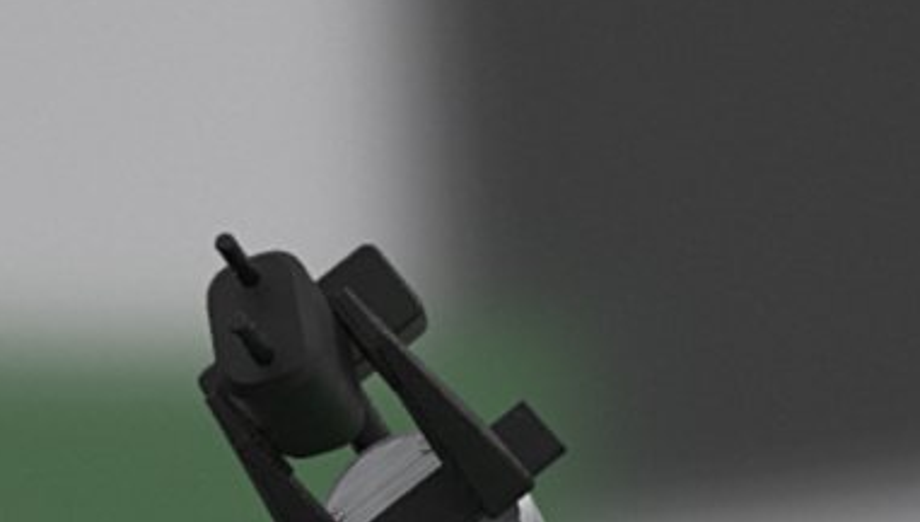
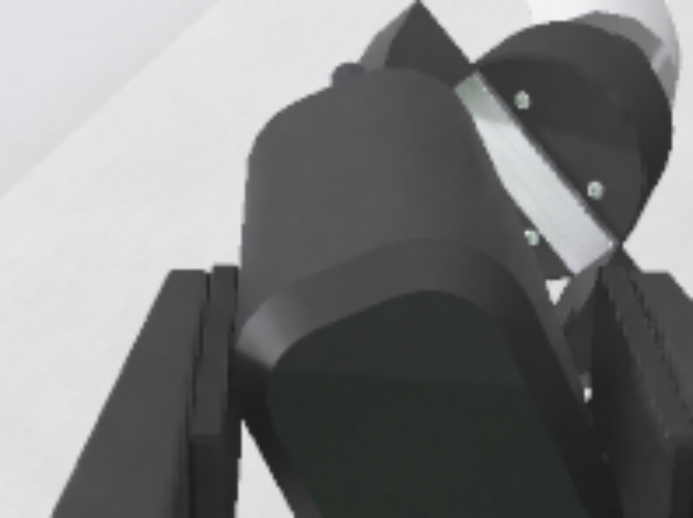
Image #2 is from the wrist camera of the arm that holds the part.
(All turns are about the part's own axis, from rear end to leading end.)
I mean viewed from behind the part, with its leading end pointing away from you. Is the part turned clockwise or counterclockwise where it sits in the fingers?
Counterclockwise
